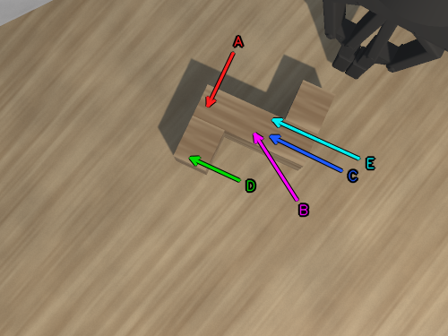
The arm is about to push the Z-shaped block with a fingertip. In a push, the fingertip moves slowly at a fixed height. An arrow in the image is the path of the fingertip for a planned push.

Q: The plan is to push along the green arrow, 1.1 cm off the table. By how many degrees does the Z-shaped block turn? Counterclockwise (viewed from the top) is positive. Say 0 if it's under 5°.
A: -20
